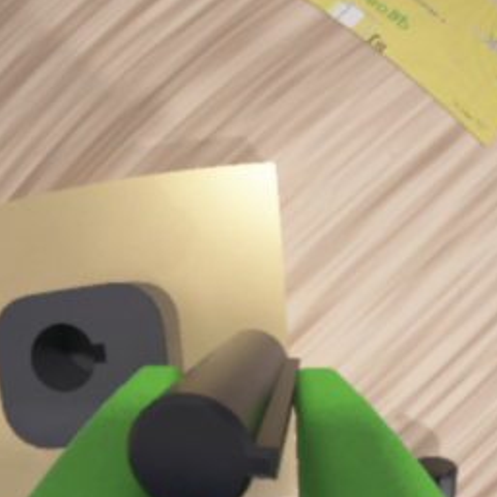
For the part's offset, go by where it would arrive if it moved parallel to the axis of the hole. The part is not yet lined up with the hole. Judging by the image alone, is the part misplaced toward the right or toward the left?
Toward the right

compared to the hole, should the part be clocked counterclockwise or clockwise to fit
counterclockwise

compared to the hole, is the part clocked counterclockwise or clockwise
clockwise

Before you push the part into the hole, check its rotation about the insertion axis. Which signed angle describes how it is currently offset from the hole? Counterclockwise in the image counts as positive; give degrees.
-5°

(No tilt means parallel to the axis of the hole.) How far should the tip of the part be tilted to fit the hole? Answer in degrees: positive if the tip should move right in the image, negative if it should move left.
-9°

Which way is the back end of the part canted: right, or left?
It's canted left.

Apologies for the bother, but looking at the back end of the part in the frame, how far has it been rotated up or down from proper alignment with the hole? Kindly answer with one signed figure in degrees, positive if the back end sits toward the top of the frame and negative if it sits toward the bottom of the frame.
-2°

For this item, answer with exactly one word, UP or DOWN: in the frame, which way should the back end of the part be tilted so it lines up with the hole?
UP

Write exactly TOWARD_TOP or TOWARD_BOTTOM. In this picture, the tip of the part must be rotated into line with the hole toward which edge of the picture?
TOWARD_BOTTOM

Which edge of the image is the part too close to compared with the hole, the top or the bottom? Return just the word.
bottom

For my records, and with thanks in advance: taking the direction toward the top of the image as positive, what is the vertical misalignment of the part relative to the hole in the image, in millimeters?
-1.7 mm
